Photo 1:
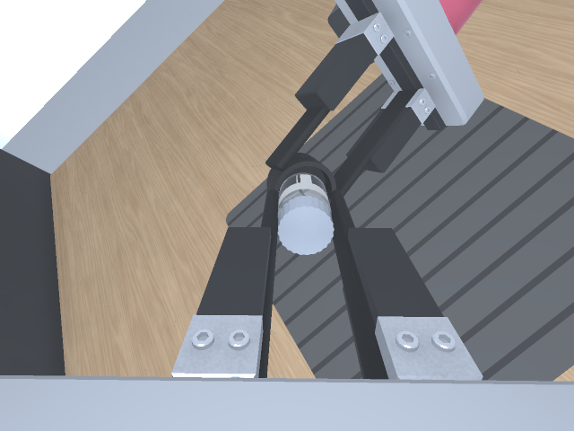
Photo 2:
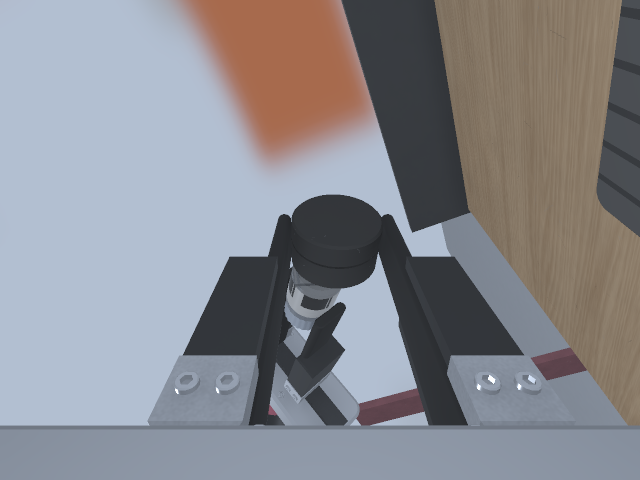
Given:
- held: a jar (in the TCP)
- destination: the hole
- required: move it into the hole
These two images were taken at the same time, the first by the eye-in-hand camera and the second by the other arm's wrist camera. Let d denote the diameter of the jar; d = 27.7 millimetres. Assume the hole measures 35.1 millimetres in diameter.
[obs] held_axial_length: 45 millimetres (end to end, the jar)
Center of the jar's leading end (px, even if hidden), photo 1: [302, 193]
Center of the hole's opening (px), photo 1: [305, 193]
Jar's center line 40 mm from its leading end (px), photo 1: [305, 226]
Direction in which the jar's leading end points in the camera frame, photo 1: [0.01, -0.45, 0.89]
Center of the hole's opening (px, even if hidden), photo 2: [333, 257]
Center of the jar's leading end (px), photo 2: [319, 270]
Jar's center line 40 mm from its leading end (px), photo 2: [307, 306]
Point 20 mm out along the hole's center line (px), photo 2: [331, 285]
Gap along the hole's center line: 10.4 mm
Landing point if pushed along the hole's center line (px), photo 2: [320, 255]
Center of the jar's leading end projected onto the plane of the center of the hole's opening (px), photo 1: [297, 188]
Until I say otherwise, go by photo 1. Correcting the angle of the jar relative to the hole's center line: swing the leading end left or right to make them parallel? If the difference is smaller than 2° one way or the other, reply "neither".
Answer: Left
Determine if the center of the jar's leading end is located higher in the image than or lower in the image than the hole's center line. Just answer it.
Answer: Higher
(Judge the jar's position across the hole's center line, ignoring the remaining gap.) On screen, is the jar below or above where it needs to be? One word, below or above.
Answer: above
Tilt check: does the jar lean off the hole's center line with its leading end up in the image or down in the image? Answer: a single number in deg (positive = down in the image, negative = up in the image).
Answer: -2
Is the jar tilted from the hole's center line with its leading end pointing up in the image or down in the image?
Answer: Up
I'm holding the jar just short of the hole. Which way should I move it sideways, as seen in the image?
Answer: Right.
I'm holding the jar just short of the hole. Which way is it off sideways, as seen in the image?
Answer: Left.
